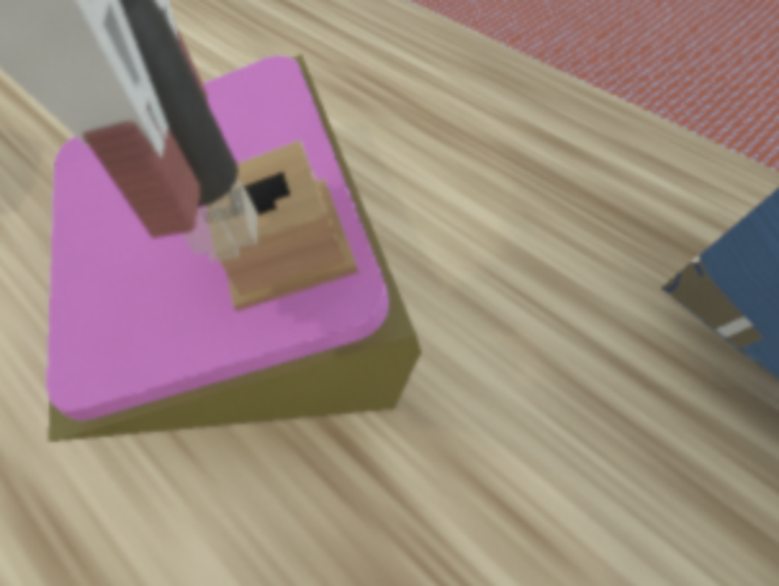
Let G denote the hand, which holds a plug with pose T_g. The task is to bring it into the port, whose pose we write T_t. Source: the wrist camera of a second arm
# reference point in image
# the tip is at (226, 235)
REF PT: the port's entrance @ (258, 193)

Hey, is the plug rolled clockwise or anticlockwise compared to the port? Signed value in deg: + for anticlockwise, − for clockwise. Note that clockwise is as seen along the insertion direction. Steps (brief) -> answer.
Across its tip, its midline runs from (196, 241) to (257, 230)
Matched to the port, that would run from (196, 246) to (256, 225)
So it's rolled about 12° clockwise
=> -12
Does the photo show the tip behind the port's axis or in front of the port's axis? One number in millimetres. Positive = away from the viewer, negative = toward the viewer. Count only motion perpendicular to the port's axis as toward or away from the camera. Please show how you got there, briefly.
Tip at (226, 235), port at (258, 193)
Gap along the axis ≈ 7.5 mm
Pushed straight in, it lands at (239, 259)
Its miss has a component of 49.9 px toward the viewer
Scale that way ≈ 3.8 px/mm
Offset = 49.9 / 3.8 = 13.1 mm
=> -13.1
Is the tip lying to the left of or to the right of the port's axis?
left
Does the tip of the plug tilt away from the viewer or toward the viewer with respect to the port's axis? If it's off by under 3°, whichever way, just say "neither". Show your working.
If it were straight, the plug would be seen about 42° from end-on
It's seen about 42° from end-on
Its back end leans 42 - 42 = 0°
=> neither
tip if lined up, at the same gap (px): (246, 169)
